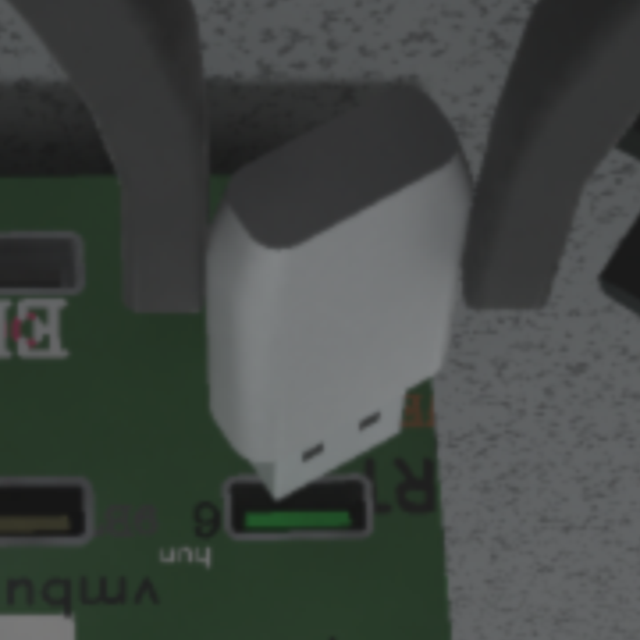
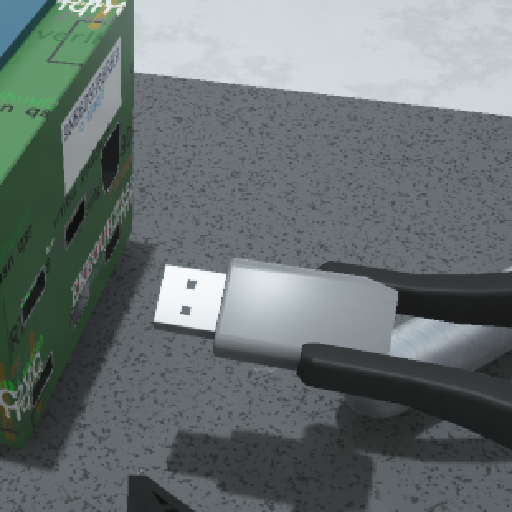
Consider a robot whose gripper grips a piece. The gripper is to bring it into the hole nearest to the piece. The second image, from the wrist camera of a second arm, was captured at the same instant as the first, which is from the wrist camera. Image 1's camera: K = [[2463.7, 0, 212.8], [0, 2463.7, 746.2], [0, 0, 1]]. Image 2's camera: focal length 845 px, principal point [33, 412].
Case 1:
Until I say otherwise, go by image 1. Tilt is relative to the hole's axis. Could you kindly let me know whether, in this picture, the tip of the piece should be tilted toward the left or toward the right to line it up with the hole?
The tip should be tilted toward the left.
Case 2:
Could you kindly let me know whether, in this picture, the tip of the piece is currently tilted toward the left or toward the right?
The tip is tilted toward the right.
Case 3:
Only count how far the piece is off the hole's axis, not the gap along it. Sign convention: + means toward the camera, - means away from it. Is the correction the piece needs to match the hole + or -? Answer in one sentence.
The correction is -.
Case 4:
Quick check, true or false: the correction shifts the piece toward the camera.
False
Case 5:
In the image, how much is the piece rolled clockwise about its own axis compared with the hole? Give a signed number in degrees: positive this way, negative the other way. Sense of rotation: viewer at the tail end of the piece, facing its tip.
-28
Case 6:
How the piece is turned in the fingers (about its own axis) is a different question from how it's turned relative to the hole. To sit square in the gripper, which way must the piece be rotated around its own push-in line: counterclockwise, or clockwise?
It must be rotated clockwise, by 30 degrees.
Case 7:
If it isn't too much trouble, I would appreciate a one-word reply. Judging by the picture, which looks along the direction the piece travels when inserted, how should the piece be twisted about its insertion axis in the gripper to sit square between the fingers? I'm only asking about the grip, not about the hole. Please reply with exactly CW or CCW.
CW
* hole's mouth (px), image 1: [298, 506]
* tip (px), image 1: [324, 445]
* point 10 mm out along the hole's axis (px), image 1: [309, 465]
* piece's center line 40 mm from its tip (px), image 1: [341, 186]
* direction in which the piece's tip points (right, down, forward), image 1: [0.01, 0.31, 0.95]
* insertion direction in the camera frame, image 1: [-0.07, 0.28, 0.96]
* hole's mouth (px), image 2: [33, 295]
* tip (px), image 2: [159, 297]
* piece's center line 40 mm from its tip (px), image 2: [375, 331]
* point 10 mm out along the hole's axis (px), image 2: [79, 304]
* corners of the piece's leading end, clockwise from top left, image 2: [165, 263], [165, 272], [153, 329], [152, 322]
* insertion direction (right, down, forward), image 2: [-0.93, -0.22, 0.30]
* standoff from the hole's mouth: 26 mm
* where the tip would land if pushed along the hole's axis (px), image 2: [33, 273]
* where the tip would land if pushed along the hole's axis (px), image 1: [291, 558]
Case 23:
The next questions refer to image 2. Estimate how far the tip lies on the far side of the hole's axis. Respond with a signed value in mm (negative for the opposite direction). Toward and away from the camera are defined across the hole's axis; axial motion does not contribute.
-3
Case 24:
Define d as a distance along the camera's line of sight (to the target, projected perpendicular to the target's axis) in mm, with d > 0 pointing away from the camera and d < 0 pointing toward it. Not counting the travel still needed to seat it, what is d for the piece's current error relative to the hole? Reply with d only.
-3
